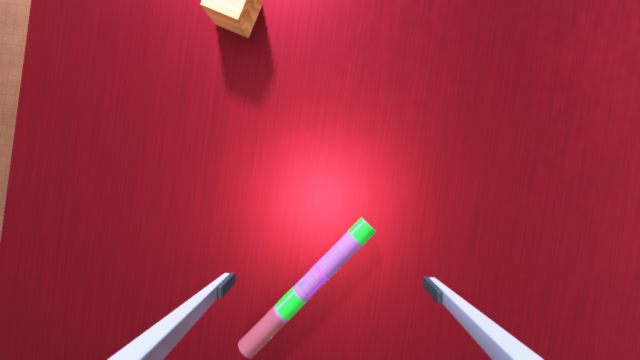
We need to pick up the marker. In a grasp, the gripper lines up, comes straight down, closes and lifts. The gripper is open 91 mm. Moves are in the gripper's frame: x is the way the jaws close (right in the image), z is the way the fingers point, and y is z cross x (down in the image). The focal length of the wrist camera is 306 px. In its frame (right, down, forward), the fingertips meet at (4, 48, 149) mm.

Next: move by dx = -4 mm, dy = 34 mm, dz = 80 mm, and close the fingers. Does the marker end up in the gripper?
No

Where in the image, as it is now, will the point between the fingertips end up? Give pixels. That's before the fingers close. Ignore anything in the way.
(321, 288)
